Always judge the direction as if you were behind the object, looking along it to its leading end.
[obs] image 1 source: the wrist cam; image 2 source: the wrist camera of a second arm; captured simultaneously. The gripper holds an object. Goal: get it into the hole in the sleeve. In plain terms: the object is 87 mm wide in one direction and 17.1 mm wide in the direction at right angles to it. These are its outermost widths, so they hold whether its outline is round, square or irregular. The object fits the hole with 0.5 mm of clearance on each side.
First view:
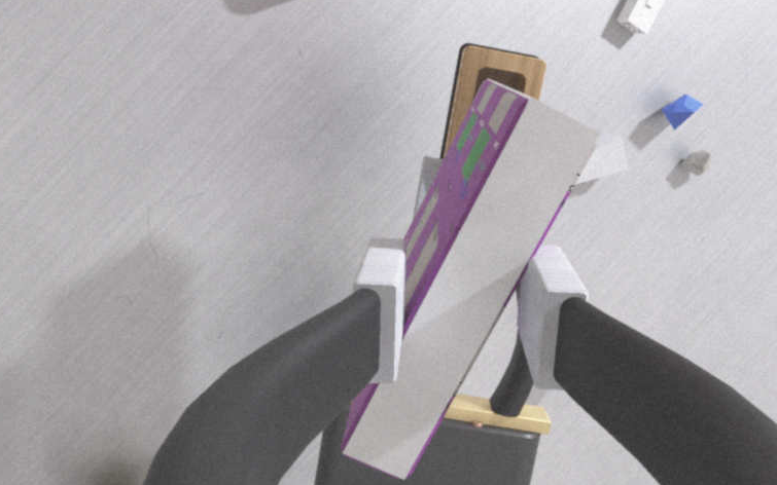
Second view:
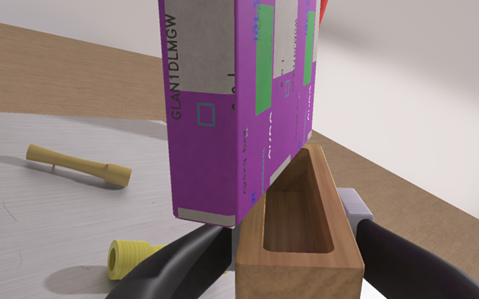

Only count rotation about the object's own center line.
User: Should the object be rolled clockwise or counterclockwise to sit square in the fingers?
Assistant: counterclockwise
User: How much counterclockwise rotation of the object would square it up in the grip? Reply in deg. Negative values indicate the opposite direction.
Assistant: 24.1
